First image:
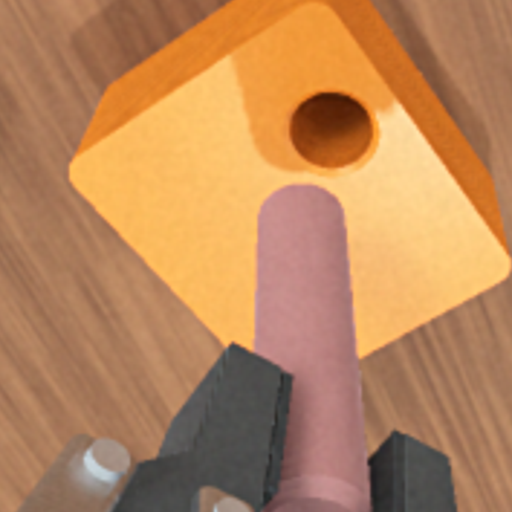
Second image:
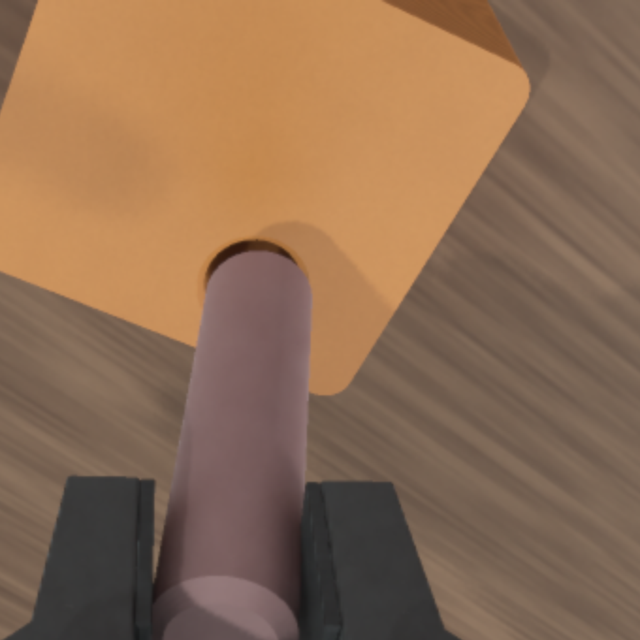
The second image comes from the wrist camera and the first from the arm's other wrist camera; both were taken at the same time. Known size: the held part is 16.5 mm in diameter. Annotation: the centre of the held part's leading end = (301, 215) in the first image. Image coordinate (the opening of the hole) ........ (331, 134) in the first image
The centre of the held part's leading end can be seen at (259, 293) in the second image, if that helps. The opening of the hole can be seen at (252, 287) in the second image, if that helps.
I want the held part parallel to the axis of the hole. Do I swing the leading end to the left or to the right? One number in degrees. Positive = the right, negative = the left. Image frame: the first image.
+4
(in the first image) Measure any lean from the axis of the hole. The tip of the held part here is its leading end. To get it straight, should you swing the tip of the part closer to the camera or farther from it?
farther
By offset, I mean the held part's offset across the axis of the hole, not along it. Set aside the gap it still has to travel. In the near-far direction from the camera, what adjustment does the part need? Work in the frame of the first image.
Move it nearer the camera.
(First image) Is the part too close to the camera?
No.
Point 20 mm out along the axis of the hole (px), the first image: (328, 181)
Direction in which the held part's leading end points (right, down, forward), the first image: [-0.08, -0.59, 0.80]
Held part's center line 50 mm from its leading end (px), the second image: (237, 489)
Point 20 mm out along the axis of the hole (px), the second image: (254, 349)
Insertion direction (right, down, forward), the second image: [0.05, -0.65, 0.76]
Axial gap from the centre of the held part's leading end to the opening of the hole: 19.0 mm
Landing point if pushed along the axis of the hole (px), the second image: (257, 237)
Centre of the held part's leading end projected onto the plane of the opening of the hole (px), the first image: (305, 168)
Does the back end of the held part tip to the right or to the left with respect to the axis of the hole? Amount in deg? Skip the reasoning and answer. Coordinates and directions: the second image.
Left, 4 degrees
